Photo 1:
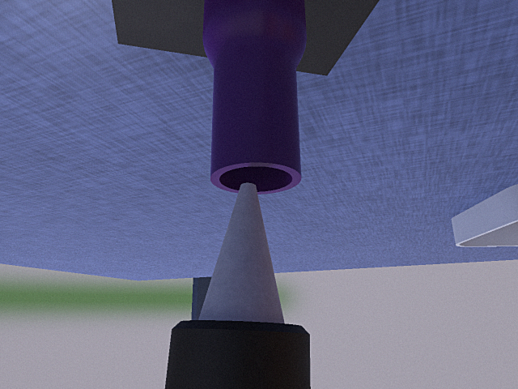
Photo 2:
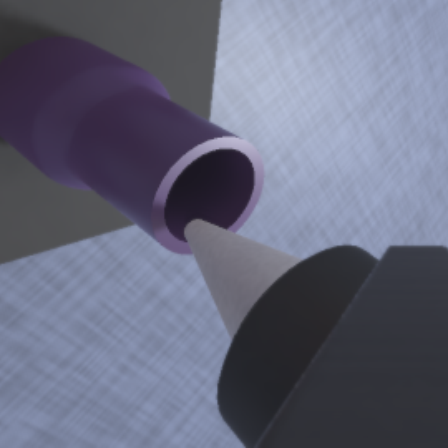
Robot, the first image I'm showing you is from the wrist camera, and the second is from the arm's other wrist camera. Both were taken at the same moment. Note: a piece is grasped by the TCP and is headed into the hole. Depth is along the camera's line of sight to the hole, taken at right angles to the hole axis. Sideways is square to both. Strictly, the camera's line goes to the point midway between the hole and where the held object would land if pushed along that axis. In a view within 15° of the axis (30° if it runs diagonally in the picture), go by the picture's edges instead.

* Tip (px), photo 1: (248, 185)
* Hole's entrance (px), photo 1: (255, 180)
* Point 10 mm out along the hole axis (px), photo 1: (256, 239)
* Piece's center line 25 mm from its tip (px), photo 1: (239, 363)
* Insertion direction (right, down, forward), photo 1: [-0.01, -0.95, 0.31]
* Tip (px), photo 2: (193, 228)
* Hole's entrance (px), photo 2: (212, 195)
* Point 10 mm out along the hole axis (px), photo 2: (263, 228)
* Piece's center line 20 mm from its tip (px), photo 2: (299, 327)
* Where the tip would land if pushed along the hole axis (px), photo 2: (182, 220)
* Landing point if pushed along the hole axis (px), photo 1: (248, 171)

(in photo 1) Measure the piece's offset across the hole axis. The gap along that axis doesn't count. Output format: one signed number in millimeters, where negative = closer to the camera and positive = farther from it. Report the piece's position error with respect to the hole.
-4.1

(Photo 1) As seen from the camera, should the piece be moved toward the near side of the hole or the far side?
far

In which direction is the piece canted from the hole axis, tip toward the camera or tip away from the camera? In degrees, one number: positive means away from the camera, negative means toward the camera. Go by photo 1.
3

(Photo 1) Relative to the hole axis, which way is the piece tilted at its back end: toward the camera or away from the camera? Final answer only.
Toward

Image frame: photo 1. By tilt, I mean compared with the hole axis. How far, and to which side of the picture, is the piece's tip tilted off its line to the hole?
3° to the right

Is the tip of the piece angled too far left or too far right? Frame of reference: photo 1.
Too far right

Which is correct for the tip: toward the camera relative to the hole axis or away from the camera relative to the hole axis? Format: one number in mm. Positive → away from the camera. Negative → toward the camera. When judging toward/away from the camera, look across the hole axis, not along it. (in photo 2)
-1.2
